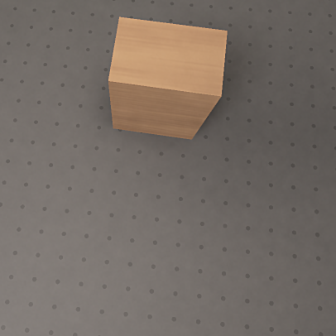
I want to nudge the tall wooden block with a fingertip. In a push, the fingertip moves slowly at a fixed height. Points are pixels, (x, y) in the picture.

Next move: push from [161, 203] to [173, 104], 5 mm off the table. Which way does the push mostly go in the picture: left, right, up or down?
up

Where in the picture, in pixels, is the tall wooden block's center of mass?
[160, 87]

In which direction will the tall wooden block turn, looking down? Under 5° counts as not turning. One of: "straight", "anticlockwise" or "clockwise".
anticlockwise
